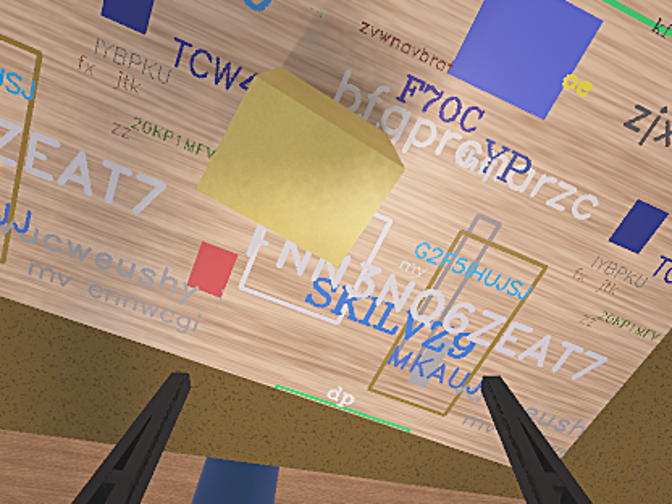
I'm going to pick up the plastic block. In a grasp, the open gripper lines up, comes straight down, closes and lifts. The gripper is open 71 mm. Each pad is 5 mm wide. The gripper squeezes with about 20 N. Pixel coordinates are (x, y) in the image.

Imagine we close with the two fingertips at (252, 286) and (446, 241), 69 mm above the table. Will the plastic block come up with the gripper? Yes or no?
No
